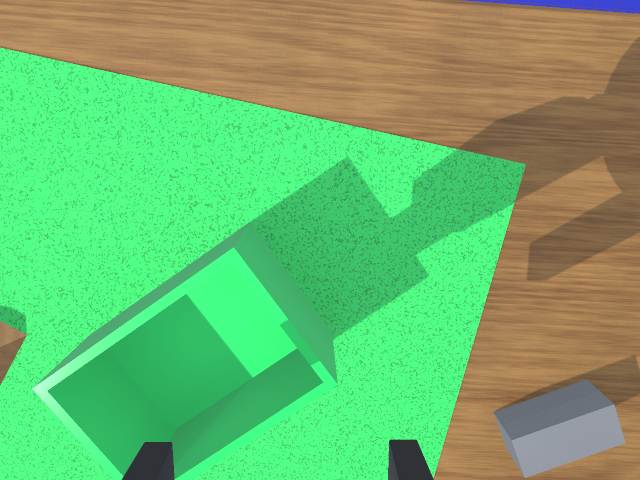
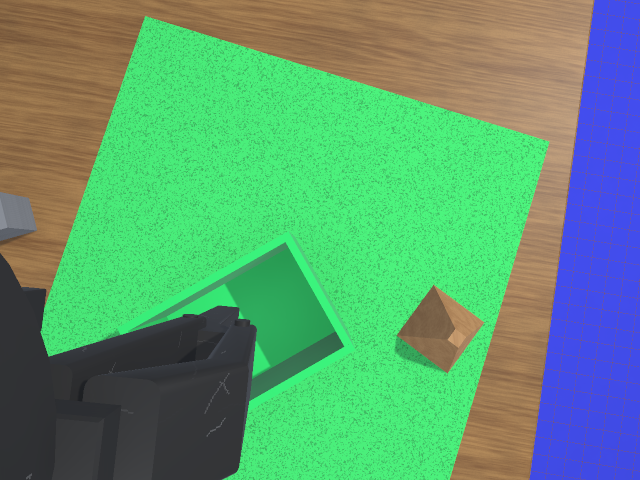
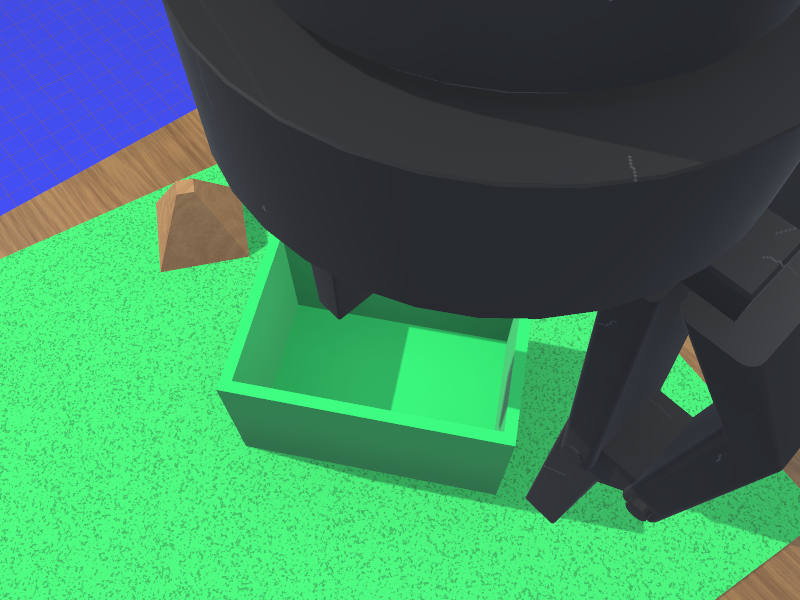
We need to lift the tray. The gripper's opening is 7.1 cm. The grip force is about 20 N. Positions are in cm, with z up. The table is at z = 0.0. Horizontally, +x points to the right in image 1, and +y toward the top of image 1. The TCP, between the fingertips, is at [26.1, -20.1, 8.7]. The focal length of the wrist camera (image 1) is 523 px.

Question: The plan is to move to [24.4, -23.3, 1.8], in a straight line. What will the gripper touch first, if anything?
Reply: The tray

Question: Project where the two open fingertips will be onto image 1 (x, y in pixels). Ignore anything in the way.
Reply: [178, 435] and [328, 433]

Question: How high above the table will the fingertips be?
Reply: 1.8 cm

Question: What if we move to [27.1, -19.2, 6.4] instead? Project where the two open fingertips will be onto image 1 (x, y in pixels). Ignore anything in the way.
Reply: [215, 405] and [407, 403]

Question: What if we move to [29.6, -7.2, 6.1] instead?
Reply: [278, 68] and [493, 68]

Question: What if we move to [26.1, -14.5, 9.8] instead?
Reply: [152, 318] and [399, 316]

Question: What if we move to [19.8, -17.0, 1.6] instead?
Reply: [68, 306] and [227, 305]
